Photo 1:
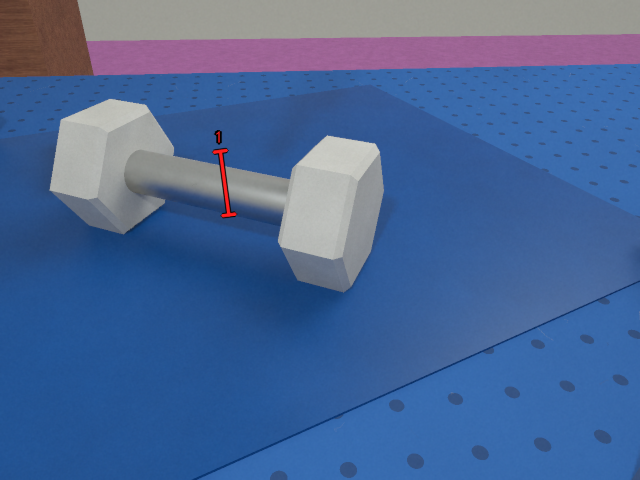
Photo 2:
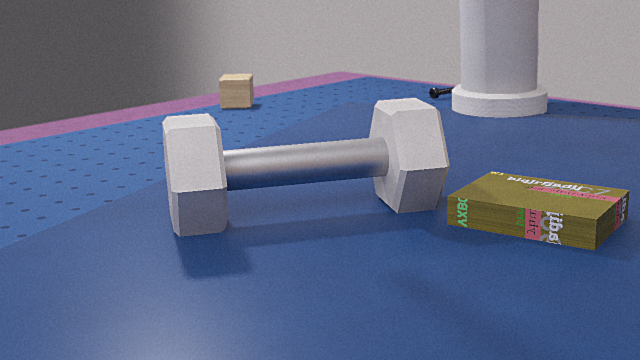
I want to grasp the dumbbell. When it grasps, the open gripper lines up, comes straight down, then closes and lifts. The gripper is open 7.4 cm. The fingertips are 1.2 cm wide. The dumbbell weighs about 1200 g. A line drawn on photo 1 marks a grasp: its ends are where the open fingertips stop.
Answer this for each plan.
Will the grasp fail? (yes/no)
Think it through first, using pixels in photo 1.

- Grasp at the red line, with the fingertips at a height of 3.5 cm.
Open fingertips: (220, 151) and (228, 214)
Way in: clear.
The fingers overlap it by 0.9 cm from their tips.
They meet a corner or a slope.
That's too steep for friction to hold.
Answer: yes
